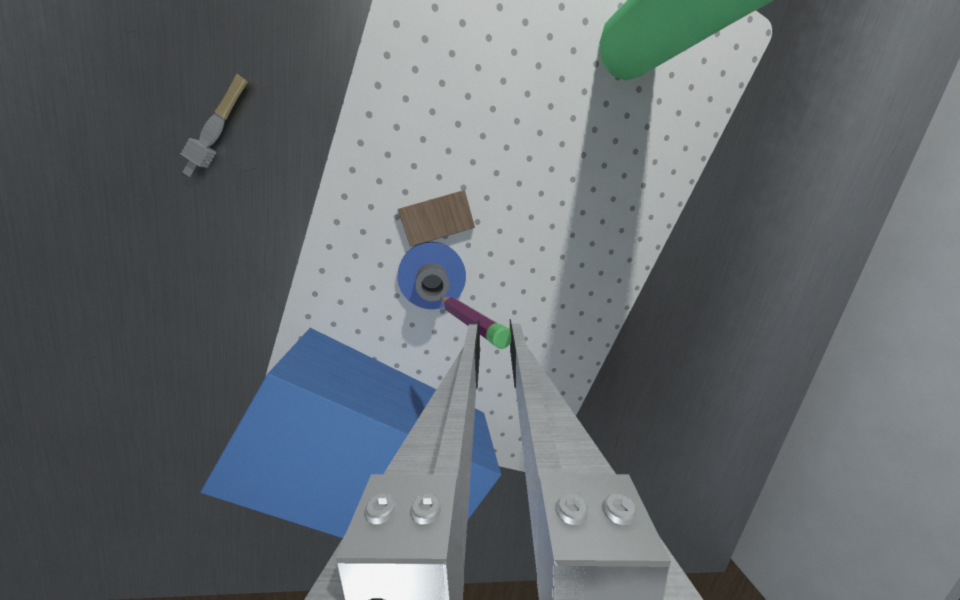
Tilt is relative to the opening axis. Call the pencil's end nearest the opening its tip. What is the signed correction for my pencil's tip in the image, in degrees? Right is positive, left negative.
17°

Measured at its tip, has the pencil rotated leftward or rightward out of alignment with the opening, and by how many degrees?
Leftward, 17°

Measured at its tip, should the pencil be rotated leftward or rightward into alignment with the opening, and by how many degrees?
Rightward, 17°

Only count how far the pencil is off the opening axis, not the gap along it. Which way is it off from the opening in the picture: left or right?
Right

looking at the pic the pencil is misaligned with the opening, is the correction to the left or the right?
to the left

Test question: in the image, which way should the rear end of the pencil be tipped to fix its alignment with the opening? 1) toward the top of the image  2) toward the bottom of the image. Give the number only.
2

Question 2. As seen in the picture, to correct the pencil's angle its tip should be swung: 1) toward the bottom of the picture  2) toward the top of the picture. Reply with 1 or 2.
2
